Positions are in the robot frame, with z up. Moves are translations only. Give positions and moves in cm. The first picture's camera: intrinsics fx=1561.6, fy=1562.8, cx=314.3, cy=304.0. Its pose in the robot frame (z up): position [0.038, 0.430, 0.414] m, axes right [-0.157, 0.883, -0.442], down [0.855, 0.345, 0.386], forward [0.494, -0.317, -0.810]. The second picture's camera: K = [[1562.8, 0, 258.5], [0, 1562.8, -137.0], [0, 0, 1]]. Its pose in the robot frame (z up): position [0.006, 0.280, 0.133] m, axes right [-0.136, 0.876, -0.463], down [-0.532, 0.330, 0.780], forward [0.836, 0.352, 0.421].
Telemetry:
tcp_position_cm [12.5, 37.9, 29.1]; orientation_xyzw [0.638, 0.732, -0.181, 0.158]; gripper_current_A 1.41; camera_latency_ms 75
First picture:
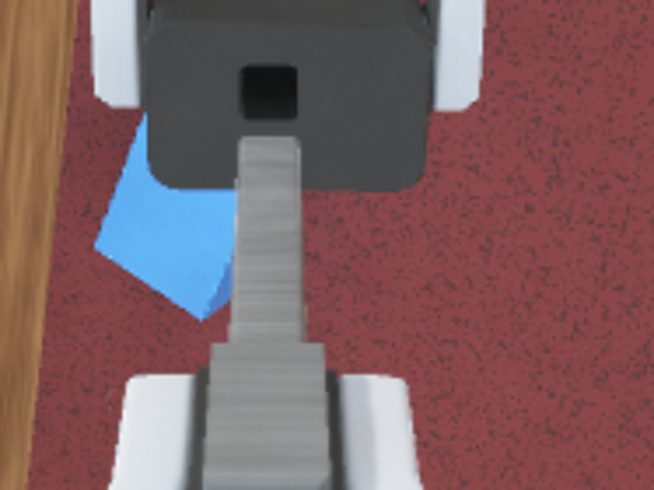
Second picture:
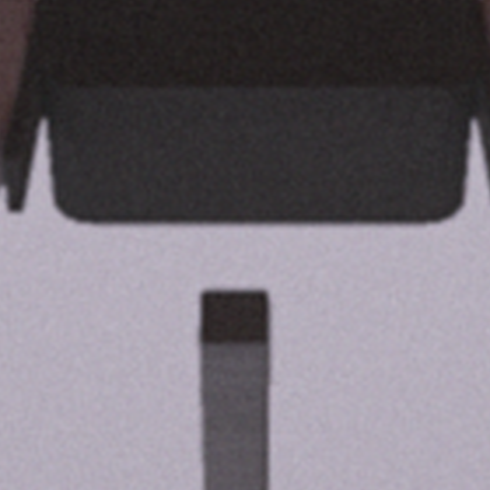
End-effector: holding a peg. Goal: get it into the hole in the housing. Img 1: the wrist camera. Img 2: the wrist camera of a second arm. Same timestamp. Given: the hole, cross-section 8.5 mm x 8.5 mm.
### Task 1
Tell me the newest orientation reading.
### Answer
[0.638, 0.732, -0.181, 0.158]
